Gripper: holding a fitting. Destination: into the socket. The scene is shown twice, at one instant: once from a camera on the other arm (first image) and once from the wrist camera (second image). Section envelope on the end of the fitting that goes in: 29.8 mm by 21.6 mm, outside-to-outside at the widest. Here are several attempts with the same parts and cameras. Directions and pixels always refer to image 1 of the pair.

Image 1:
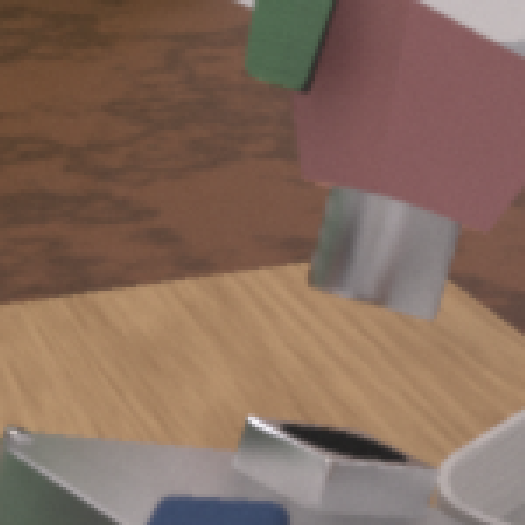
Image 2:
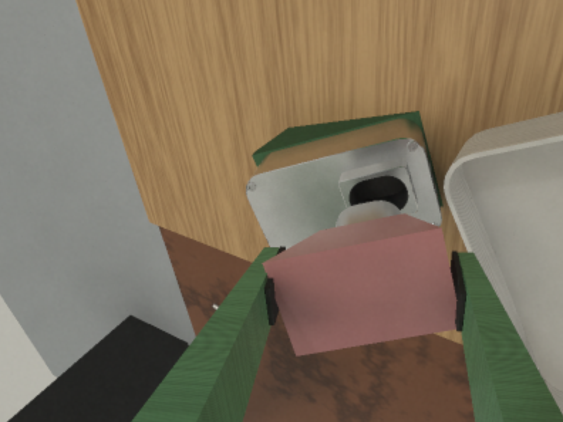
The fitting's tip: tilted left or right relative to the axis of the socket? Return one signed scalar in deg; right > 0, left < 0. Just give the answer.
3

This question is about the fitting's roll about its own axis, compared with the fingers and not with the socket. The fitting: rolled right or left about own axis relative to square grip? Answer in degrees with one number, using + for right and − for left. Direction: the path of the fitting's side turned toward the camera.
14

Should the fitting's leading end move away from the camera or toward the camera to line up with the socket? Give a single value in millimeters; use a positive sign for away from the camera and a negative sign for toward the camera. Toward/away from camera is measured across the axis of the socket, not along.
-0.4

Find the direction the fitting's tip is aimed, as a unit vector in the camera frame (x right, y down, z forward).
[-0.26, 0.96, 0.06]

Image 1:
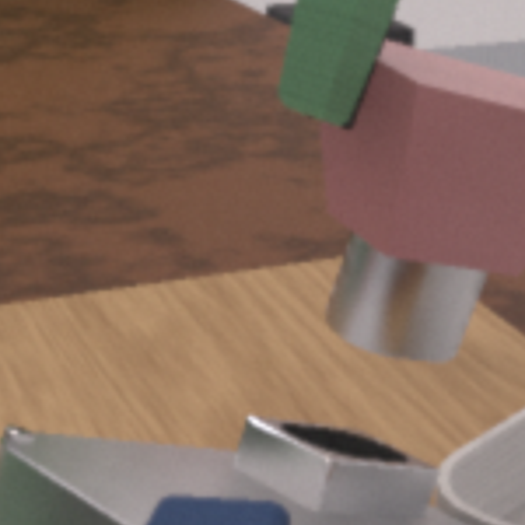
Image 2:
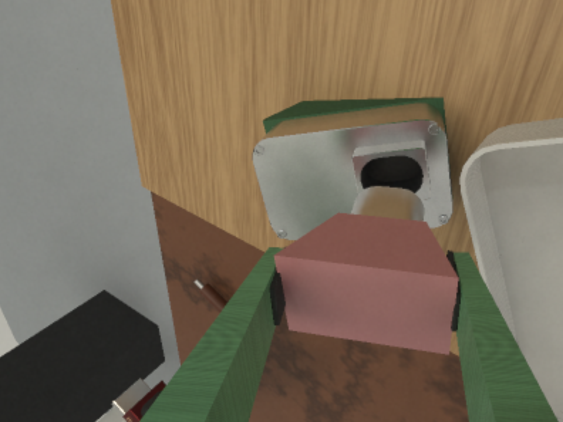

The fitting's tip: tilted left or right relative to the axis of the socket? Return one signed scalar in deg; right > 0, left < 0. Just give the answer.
-2

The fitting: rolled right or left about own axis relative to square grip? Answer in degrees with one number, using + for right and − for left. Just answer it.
1

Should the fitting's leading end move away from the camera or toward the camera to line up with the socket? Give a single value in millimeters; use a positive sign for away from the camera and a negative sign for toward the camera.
1.9

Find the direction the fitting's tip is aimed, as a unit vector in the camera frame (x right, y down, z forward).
[-0.33, 0.88, 0.35]

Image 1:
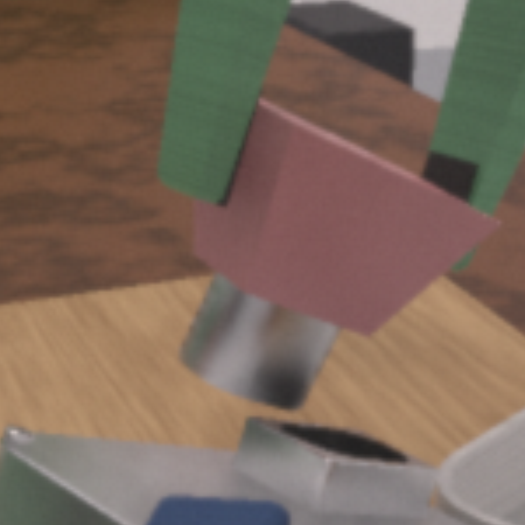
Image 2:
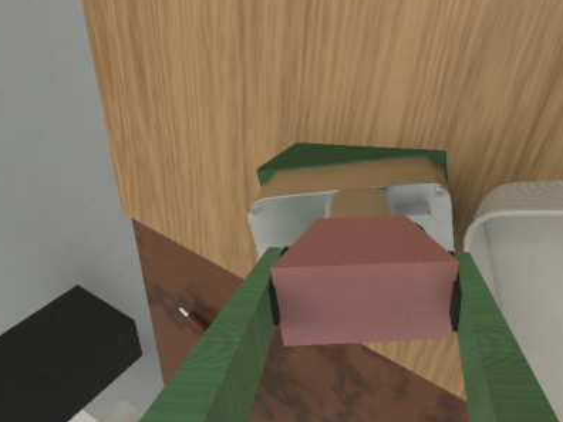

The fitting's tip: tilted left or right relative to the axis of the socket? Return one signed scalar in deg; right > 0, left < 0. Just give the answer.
-9

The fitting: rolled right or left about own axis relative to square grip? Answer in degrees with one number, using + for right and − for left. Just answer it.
0

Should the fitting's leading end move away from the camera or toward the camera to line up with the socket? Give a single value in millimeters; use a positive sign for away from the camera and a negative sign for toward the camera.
-6.5

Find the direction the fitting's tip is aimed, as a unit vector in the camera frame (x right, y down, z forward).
[-0.45, 0.87, 0.17]

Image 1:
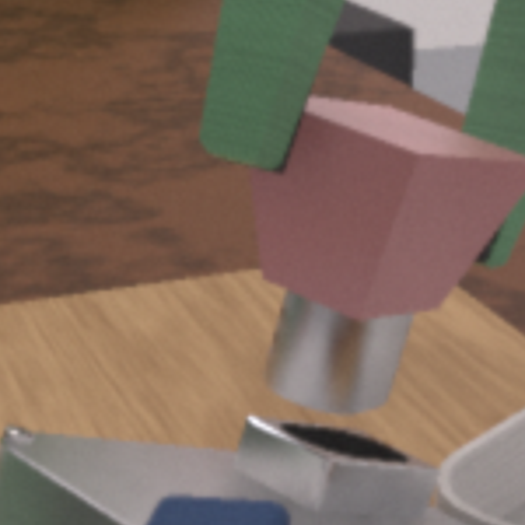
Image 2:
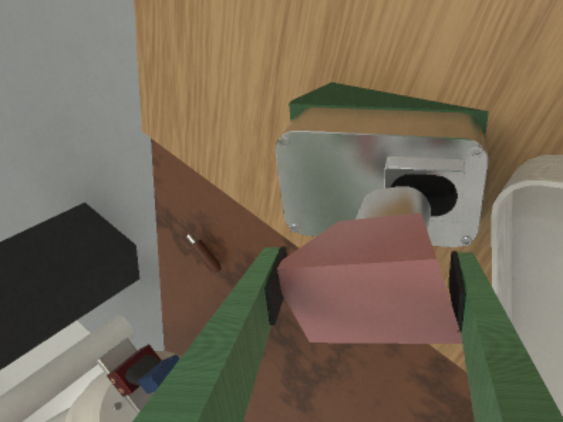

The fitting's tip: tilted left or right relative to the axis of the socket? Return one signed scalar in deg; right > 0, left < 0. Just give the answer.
1

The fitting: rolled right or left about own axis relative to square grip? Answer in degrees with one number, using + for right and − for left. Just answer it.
18

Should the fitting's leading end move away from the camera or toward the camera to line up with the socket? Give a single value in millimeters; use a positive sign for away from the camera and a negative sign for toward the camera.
8.3

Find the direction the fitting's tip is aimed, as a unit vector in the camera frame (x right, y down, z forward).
[-0.29, 0.91, 0.28]

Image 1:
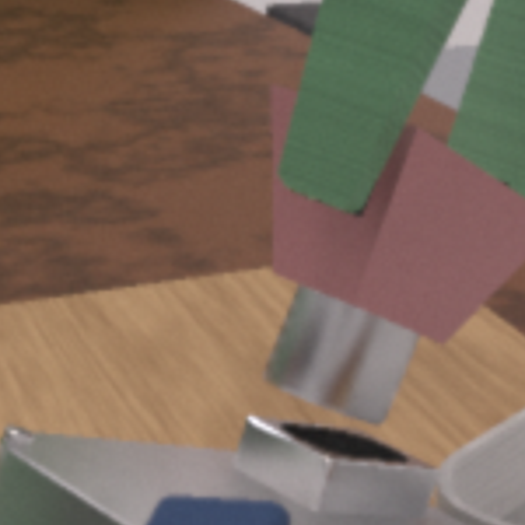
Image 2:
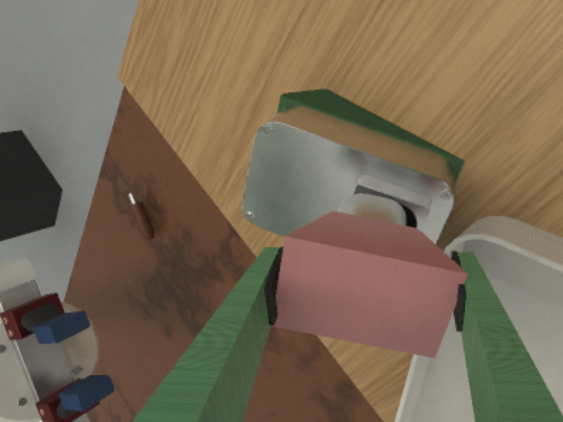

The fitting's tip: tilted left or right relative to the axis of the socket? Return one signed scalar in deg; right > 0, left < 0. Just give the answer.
-5

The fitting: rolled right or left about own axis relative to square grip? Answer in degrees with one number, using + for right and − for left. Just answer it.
-12

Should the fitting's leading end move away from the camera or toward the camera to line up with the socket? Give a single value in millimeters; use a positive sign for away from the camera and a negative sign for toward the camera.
1.6

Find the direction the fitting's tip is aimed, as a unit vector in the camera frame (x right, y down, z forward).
[-0.38, 0.92, 0.04]

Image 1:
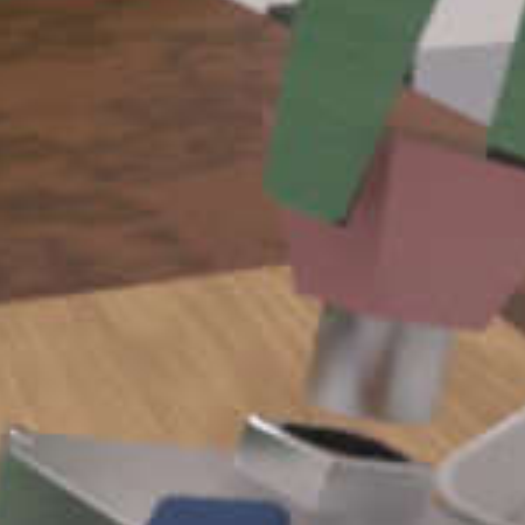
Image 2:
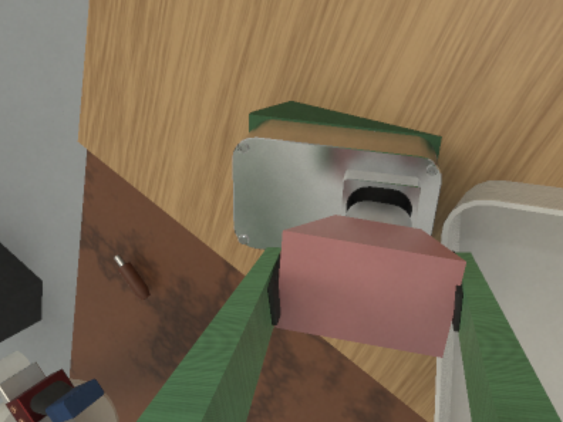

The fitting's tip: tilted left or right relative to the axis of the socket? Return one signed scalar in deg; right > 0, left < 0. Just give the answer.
4

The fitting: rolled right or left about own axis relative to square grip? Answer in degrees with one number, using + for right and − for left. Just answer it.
-8

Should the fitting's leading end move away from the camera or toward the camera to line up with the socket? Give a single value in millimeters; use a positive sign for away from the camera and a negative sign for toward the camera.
1.8

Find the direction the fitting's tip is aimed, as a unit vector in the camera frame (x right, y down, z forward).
[-0.23, 0.96, 0.16]
